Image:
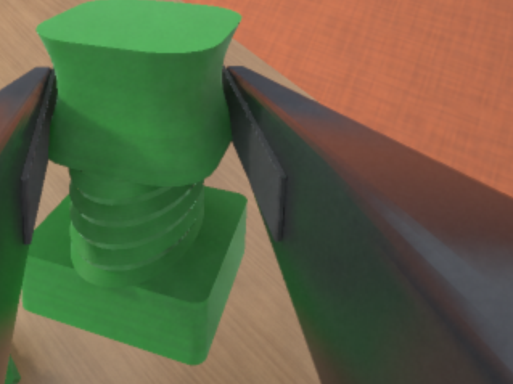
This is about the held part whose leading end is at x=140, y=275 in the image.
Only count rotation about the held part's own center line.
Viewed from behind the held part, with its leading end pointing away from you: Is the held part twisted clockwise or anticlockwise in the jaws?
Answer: clockwise
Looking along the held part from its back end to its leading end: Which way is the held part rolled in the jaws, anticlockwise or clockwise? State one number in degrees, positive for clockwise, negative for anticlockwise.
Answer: +24
